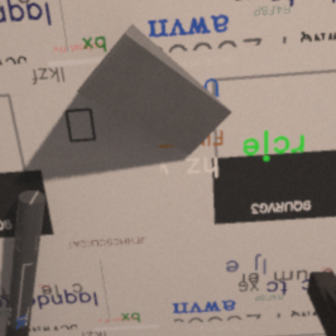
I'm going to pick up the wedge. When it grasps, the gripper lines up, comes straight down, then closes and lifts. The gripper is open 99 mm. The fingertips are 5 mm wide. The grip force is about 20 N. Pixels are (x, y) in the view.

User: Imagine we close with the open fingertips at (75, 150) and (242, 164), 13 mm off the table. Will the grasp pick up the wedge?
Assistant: No
